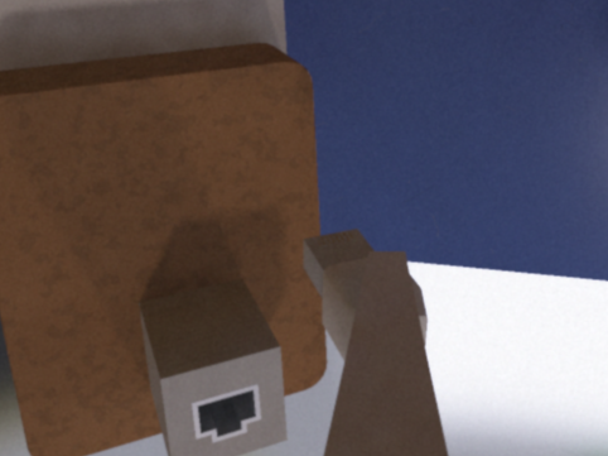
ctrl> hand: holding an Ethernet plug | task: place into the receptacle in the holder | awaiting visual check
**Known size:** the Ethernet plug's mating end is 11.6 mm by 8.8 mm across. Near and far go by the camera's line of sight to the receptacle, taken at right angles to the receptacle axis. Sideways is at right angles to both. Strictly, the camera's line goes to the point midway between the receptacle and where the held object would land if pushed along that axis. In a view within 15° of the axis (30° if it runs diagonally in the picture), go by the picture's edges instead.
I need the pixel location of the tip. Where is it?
(329, 246)
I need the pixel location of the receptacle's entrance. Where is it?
(227, 411)
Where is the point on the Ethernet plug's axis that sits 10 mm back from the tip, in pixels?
(348, 273)
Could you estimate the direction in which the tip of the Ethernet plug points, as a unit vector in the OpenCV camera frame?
[-0.42, -0.38, 0.82]
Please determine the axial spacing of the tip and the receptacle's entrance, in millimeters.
6.5 mm
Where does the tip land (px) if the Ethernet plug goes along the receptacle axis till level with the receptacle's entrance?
(319, 234)
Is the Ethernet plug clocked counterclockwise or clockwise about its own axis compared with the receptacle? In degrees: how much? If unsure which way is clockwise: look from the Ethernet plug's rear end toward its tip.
clockwise, 2°
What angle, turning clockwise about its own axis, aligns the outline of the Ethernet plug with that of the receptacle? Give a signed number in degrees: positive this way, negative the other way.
-2
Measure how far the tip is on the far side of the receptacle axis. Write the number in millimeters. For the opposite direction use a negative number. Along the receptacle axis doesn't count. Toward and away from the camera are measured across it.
-26.4
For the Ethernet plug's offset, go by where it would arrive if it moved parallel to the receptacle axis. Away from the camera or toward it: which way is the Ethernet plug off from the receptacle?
toward
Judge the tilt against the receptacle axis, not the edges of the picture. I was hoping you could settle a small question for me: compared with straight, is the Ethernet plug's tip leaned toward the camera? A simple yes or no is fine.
Yes
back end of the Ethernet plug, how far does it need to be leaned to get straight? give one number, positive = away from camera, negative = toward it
-6°
